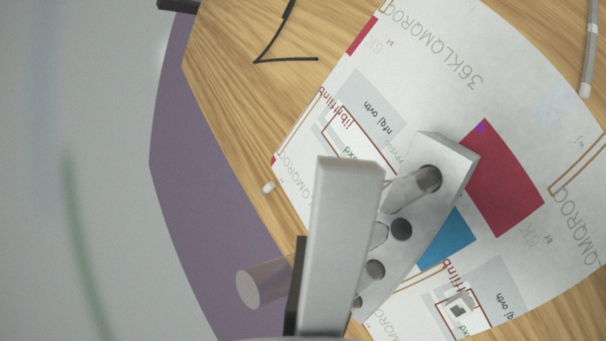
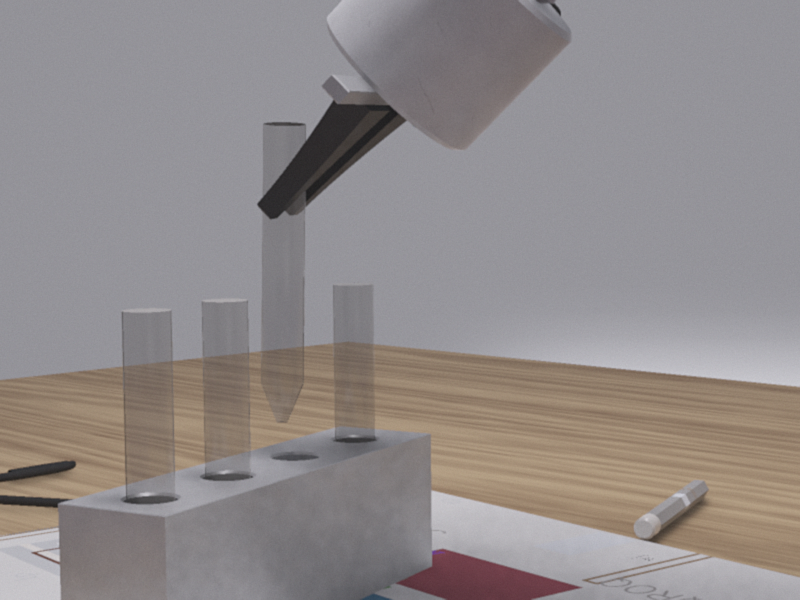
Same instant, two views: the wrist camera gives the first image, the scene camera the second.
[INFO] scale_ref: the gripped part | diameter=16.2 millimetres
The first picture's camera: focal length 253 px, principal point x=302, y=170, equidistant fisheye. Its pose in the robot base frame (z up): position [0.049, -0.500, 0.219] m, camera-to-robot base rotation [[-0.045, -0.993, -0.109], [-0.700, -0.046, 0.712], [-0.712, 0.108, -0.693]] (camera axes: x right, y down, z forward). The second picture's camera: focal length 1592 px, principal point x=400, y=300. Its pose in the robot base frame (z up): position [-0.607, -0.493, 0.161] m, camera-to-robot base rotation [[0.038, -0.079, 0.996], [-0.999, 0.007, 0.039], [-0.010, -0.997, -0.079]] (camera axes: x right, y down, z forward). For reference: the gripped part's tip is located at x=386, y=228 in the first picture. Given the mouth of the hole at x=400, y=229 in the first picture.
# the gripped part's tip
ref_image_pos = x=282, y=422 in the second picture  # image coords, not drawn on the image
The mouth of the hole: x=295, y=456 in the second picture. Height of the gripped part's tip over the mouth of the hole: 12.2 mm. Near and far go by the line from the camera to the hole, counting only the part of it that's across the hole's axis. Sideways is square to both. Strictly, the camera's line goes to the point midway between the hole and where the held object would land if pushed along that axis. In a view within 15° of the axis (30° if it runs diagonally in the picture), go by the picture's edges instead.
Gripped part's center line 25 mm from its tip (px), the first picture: x=369, y=237
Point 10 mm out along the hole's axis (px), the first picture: x=394, y=234
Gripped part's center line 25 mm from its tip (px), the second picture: x=282, y=356
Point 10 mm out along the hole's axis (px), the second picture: x=295, y=429
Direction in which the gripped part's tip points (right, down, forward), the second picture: [-0.01, 1.00, 0.01]
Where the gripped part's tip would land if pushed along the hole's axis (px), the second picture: x=282, y=454
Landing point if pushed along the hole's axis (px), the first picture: x=394, y=223

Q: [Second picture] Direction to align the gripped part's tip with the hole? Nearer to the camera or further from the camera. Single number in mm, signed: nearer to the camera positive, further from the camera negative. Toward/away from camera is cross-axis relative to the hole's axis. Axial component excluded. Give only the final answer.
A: 4.9

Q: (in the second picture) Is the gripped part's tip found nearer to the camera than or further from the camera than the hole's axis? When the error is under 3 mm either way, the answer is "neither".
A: Further

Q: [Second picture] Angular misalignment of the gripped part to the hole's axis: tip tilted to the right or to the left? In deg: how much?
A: 1 degree left

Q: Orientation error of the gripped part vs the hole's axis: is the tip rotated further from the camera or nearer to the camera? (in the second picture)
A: Nearer

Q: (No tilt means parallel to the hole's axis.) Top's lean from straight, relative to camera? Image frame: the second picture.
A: 4° away from the camera.

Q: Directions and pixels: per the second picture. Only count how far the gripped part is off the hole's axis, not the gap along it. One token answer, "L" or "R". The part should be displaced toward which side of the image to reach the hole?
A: R

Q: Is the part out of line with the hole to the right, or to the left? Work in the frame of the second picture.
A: left

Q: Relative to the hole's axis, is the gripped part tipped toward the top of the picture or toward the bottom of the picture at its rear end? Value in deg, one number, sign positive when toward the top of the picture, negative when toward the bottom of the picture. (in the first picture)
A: 2

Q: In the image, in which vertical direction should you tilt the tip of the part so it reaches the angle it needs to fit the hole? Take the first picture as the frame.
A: Up

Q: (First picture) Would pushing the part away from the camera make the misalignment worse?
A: Yes

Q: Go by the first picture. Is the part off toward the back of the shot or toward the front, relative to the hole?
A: Toward the back

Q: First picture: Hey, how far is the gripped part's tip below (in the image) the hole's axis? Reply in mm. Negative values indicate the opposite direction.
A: -6.8
